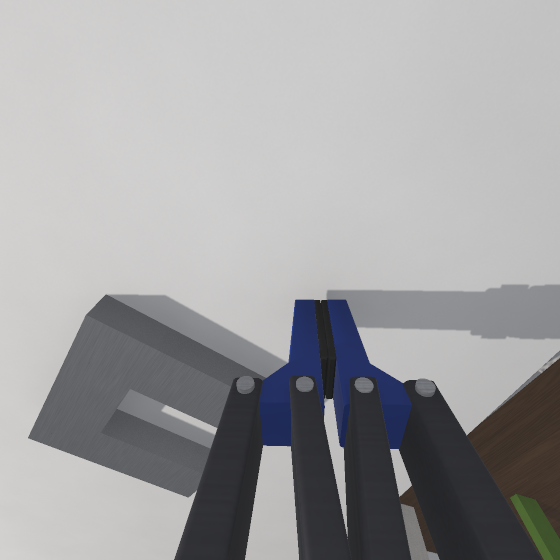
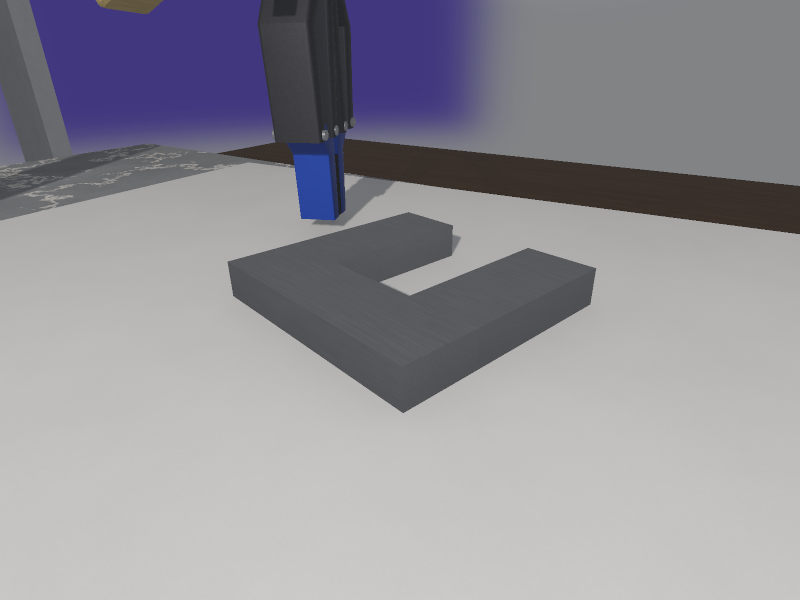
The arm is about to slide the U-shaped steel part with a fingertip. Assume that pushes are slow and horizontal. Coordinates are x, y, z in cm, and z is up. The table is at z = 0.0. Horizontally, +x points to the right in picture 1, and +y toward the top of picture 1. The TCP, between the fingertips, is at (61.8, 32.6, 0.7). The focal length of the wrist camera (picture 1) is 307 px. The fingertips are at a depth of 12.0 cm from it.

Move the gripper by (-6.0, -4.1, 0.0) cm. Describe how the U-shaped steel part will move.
It slides along with almost no turn.
